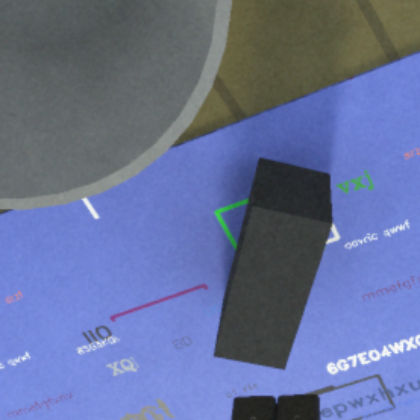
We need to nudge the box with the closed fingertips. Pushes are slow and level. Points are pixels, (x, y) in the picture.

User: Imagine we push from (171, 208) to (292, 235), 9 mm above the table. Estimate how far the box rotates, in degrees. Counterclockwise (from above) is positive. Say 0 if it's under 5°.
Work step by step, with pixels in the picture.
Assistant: In the picture, it goes mostly right.
The center of mass is at (272, 264). Projected to the push's height, it's at (273, 251).
The push's line passes above the center of mass.
Pushing right, above the center of mass, turns it clockwise.
Answer: -36
